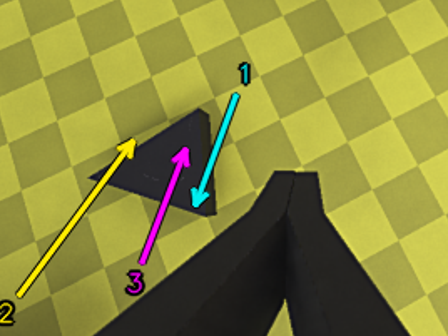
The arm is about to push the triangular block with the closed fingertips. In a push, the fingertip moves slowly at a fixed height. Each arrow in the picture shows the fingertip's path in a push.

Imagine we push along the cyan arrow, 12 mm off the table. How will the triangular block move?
It slides, and turns clockwise by about 15° (seen from above).

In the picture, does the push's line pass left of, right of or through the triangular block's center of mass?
Right of it

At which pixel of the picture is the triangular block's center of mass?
[171, 167]

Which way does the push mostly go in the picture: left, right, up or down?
down
